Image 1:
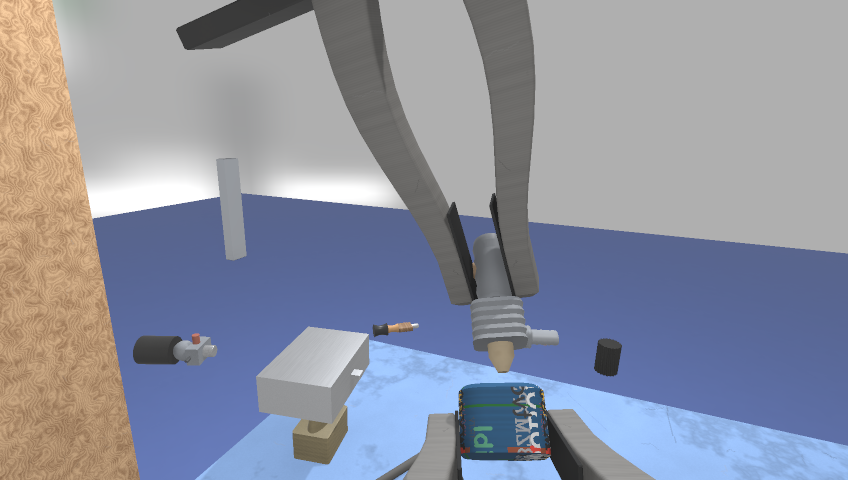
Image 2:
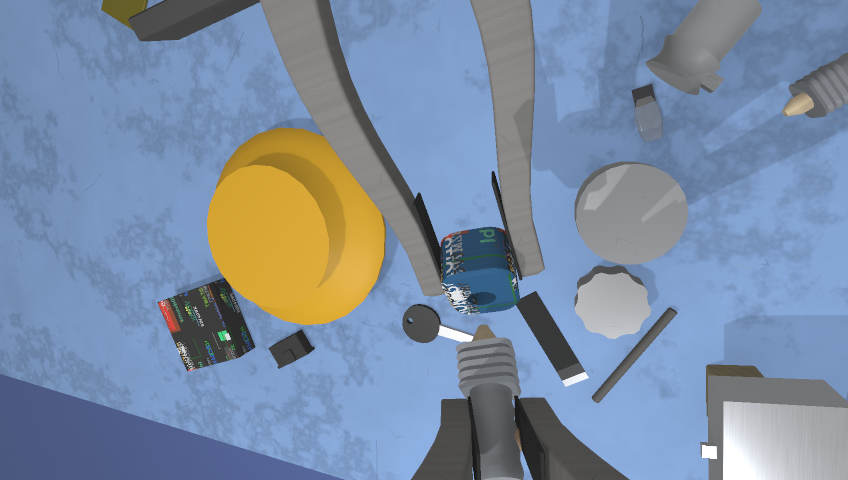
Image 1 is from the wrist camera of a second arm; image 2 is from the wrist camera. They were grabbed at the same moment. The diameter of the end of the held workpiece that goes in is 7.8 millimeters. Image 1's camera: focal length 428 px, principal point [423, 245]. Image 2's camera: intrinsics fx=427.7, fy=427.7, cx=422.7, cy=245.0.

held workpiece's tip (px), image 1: [503, 372]
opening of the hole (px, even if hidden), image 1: [501, 394]
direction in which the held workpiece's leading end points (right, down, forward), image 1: [0.02, 0.89, -0.46]
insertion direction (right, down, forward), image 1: [-0.02, 0.86, -0.50]
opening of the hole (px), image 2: [481, 299]
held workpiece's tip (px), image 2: [483, 326]
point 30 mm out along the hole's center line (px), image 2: [490, 397]
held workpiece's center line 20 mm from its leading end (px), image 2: [490, 390]
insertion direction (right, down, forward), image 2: [0.00, -0.82, 0.57]
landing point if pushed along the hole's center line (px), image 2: [481, 305]
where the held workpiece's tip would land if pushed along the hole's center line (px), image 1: [505, 397]
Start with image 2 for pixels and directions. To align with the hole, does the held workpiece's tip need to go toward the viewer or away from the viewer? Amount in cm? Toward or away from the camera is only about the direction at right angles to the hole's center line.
0.46 cm toward
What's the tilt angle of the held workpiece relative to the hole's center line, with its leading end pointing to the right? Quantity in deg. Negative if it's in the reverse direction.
-1.6
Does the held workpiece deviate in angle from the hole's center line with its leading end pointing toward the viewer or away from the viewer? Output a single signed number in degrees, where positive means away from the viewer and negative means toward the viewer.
+3.4
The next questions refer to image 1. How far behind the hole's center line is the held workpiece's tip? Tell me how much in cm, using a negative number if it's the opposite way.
+0.45
